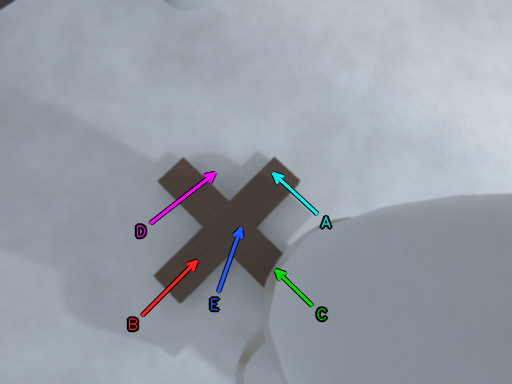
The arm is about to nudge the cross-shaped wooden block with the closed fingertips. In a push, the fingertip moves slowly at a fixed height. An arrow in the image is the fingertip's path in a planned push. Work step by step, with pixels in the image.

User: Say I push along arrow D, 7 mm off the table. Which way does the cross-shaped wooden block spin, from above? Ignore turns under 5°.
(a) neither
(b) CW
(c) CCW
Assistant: Center of mass: (229, 227)
Path: (151, 222) to (213, 173)
Looking along the push, its line passes 40 mm left of the center of mass.
Pushing on the left turns it clockwise.
Answer: b
